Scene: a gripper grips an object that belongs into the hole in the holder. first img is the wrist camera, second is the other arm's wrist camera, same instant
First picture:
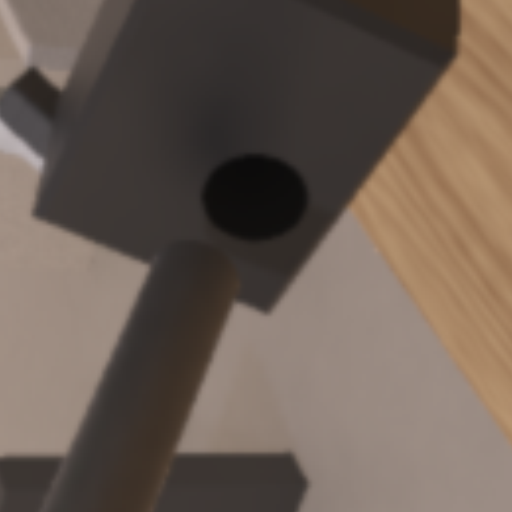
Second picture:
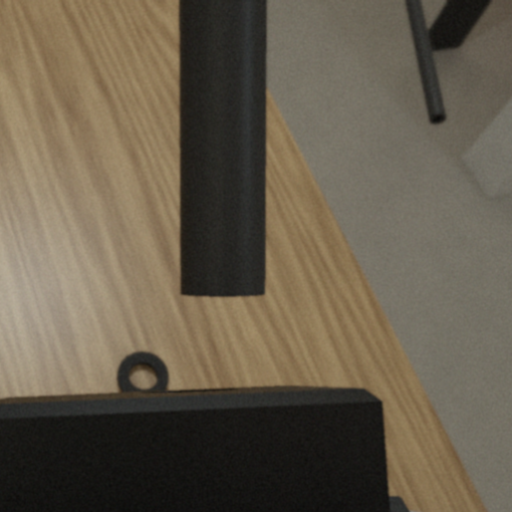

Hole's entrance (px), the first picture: [254, 199]
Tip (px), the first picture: [194, 279]
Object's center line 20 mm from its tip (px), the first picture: [146, 393]
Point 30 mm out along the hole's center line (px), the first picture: [232, 383]
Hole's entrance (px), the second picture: [189, 390]
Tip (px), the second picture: [222, 294]
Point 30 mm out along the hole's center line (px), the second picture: [180, 167]
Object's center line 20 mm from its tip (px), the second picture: [222, 134]
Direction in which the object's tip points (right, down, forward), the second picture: [0.01, 1.00, 0.07]
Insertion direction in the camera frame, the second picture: [0.04, 0.99, -0.10]
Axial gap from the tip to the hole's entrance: 12.1 mm
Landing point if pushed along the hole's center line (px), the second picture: [227, 390]
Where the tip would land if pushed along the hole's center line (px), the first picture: [204, 208]

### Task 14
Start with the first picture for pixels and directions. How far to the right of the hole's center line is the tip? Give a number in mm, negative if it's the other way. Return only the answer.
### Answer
-5.8

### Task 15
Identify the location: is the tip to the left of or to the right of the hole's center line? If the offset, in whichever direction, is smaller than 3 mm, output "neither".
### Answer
Left

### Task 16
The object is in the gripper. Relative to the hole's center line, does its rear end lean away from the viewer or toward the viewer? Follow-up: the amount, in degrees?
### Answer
3° toward

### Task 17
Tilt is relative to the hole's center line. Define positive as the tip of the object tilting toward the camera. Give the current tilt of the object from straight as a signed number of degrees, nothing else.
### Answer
-3

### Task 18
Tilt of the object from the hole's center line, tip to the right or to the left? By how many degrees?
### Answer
10° right

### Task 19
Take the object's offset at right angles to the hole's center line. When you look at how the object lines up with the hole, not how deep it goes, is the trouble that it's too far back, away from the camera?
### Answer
Yes

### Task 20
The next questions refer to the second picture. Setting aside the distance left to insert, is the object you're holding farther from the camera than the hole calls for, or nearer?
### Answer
Nearer

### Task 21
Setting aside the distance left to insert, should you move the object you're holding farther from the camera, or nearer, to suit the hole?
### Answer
Farther

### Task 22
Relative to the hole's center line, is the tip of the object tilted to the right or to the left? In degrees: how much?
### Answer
2° left

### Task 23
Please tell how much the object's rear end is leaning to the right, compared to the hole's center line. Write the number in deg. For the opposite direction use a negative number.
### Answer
+2
